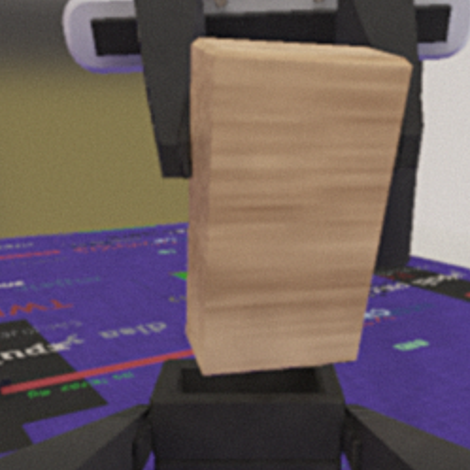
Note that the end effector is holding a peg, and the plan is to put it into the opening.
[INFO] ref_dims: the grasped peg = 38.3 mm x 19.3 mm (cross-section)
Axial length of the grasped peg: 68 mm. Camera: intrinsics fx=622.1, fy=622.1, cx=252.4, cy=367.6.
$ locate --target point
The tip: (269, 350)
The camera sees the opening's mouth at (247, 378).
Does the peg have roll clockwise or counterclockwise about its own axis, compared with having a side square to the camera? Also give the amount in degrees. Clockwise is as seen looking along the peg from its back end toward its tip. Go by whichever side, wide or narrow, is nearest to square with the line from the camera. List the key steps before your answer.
Across its tip, its midline runs from (198, 357) to (335, 345)
Square to the camera, that would run from (198, 343) to (341, 358)
So it's rolled about 21° counterclockwise
Final answer: Counterclockwise, 21°
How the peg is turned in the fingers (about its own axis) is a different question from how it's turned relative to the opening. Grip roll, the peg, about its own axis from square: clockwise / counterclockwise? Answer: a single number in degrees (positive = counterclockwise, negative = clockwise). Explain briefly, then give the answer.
Across its tip, its midline runs from (198, 357) to (335, 345)
Square in the fingers, that would run from (197, 346) to (340, 355)
So it's rolled about 16° counterclockwise
Final answer: +16
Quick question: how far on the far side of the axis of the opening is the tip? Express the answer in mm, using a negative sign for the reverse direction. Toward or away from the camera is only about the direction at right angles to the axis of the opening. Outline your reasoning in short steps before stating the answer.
Tip at (269, 350), opening at (247, 378)
Gap along the axis ≈ 12.6 mm
Pushed straight in, it lands at (268, 397)
Its miss has a component of 19.0 px to the near side
Scale that way ≈ 1.47 px/mm
Offset = 19.0 / 1.47 = 12.9 mm
Final answer: -12.9
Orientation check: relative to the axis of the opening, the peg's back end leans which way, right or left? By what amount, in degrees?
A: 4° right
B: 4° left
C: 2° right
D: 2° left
A
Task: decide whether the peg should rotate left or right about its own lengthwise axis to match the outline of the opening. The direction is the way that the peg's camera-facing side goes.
Left
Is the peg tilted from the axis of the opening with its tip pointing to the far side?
Yes
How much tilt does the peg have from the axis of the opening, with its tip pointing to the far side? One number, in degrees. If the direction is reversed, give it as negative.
+11
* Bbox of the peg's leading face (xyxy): [191, 329, 348, 376]
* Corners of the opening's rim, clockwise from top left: (181, 365), (314, 365), (322, 392), (173, 392)
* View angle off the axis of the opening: 68°
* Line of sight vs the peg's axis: 60°
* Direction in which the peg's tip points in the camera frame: [-0.07, 0.84, 0.53]
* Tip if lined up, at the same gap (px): (247, 334)
